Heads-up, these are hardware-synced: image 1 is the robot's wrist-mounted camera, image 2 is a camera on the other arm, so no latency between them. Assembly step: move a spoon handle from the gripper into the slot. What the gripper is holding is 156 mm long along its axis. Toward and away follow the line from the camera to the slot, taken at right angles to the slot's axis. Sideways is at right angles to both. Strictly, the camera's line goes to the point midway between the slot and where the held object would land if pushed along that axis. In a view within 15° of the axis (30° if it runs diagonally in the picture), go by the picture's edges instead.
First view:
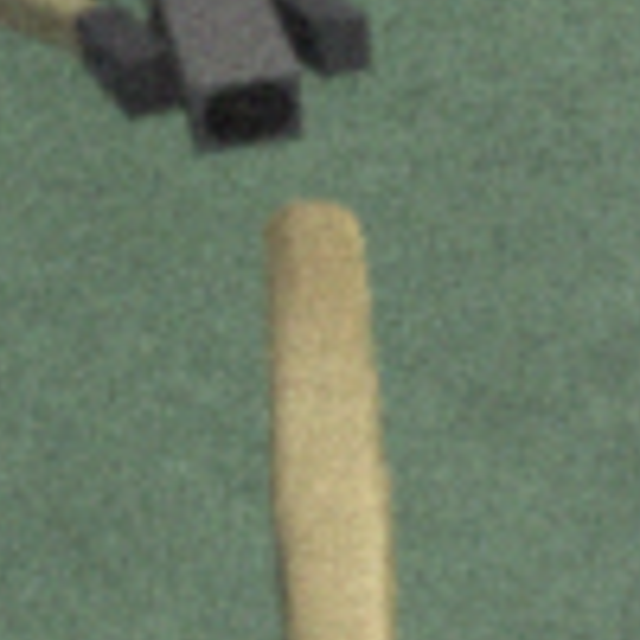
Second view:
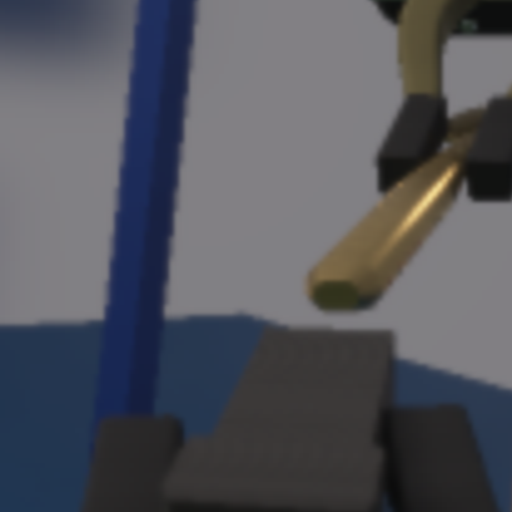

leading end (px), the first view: (310, 216)
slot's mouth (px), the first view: (248, 113)
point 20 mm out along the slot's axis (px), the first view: (274, 182)
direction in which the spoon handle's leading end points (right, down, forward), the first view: [0.03, -0.50, 0.86]
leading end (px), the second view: (335, 295)
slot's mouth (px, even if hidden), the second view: (330, 371)
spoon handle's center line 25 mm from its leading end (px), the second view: (377, 248)
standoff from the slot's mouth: 29.8 mm
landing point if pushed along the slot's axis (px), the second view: (308, 370)
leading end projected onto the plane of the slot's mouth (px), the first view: (267, 110)
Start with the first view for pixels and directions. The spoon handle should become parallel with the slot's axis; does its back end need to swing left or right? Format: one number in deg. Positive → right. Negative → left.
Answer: 9
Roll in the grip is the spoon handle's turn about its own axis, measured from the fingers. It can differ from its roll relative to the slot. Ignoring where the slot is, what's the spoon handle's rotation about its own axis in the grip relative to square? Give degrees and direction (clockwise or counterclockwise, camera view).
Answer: 9° clockwise
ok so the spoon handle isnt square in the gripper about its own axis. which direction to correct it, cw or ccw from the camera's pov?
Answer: ccw
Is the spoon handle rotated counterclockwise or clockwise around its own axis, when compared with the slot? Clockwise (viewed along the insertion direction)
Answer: clockwise
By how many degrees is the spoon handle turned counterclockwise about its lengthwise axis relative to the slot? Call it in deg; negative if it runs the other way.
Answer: -9
